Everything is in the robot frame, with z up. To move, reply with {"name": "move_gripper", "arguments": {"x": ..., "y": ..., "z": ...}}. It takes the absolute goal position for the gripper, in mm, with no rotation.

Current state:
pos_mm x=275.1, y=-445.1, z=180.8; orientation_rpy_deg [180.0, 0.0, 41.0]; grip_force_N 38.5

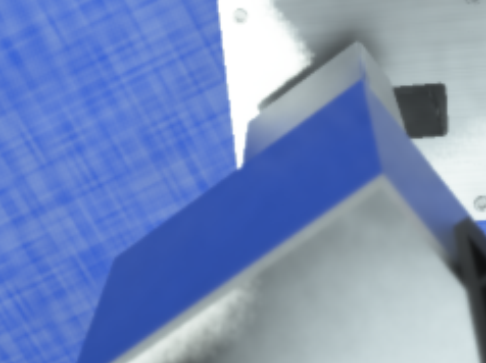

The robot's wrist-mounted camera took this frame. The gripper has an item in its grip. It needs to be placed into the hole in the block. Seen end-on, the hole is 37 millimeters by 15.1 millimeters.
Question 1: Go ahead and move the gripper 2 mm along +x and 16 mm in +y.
{"name": "move_gripper", "arguments": {"x": 277.1, "y": -429.1, "z": 180.8}}

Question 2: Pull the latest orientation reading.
[180.0, 0.0, 41.0]
